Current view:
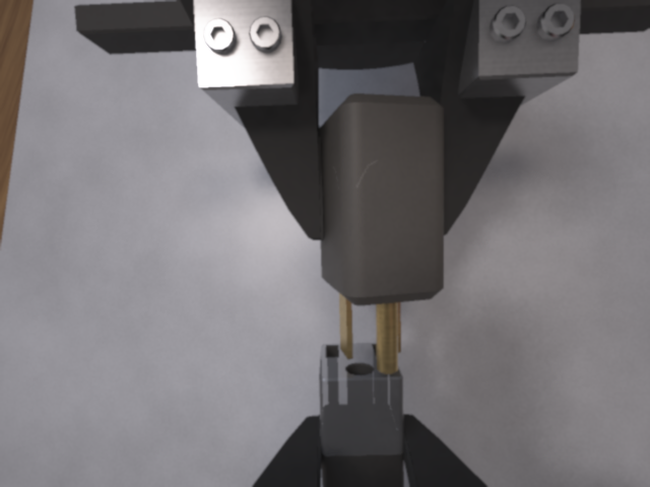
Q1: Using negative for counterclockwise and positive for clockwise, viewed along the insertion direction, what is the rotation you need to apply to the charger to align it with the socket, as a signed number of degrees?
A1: +14°

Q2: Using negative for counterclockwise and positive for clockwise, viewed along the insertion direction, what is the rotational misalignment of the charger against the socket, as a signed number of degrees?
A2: -14°

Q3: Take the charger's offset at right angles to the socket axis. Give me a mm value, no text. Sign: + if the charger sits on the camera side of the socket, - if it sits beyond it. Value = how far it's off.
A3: 2.4

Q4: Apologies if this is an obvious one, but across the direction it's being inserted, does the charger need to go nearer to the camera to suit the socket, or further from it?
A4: further

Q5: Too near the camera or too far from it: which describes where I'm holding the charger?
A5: Too near the camera.

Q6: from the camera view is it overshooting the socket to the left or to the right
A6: to the right

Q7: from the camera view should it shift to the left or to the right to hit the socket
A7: to the left
